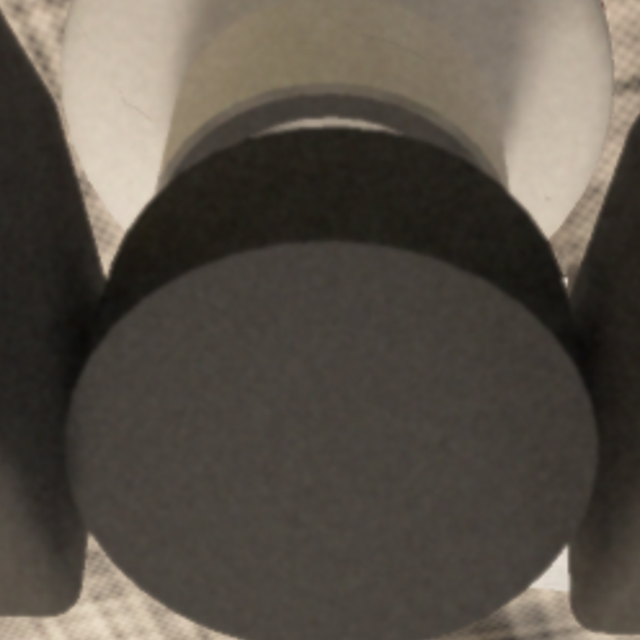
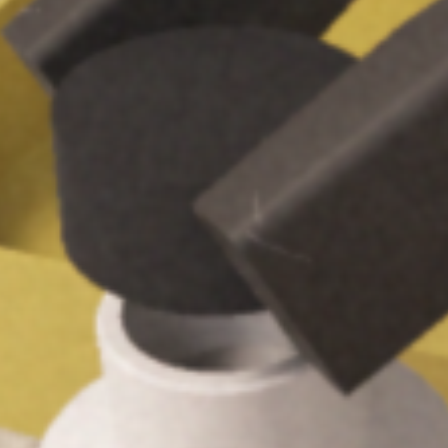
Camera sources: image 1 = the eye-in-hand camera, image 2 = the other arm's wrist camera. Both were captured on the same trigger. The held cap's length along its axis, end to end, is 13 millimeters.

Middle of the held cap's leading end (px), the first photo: (336, 335)
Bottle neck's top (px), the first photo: (331, 250)
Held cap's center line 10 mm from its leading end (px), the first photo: (333, 432)
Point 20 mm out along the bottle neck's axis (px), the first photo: (323, 447)
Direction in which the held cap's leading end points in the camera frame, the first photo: [-0.01, -0.57, 0.82]
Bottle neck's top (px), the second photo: (228, 305)
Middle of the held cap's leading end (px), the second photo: (222, 226)
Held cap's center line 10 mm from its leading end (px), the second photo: (218, 132)
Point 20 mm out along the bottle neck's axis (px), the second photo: (208, 126)
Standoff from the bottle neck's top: 9.4 mm
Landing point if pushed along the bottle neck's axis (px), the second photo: (231, 308)
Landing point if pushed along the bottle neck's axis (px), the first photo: (339, 250)

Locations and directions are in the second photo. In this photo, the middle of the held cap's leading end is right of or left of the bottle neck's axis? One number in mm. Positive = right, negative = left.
+0.3

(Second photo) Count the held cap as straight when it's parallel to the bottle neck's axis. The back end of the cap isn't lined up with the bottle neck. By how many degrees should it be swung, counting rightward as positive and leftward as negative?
-4°

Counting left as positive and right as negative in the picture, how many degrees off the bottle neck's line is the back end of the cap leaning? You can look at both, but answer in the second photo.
-4°

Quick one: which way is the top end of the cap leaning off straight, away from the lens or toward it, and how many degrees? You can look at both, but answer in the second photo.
Away from the lens, 2°

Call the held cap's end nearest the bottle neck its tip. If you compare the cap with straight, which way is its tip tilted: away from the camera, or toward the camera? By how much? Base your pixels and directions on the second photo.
Toward the camera, 2 degrees
